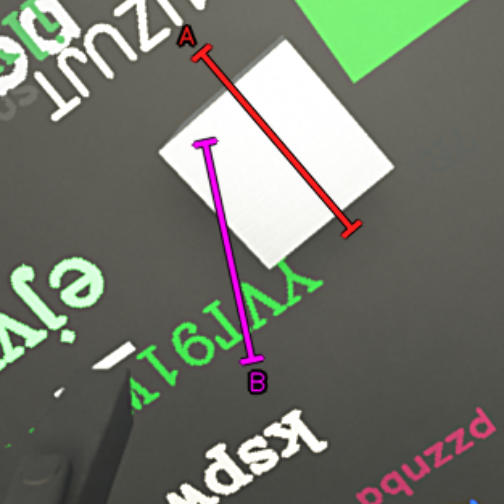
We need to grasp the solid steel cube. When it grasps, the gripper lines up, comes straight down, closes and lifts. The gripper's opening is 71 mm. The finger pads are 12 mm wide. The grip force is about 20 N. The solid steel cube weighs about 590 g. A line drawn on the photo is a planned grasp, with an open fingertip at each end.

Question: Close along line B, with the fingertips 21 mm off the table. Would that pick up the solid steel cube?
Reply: No.
